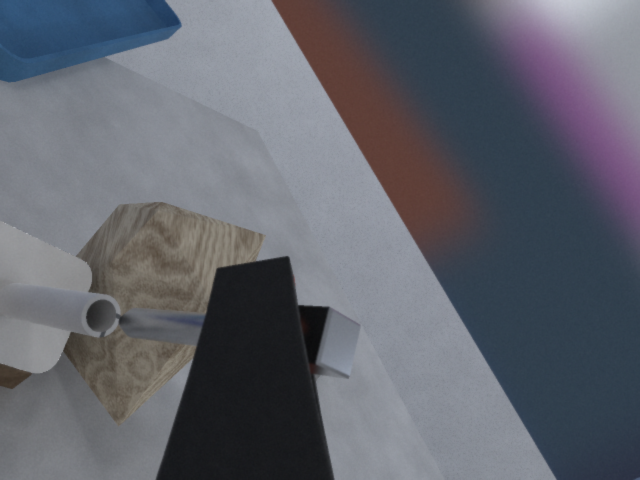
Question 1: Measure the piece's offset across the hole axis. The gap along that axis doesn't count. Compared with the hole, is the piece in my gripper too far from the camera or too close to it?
It's too far from the camera.
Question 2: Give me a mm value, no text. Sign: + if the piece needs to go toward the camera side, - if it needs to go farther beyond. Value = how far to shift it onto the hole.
3.3
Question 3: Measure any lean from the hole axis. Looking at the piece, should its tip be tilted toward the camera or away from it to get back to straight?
away
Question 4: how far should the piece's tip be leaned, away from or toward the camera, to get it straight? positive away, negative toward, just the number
+2°
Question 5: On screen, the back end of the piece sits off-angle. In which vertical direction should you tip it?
Down
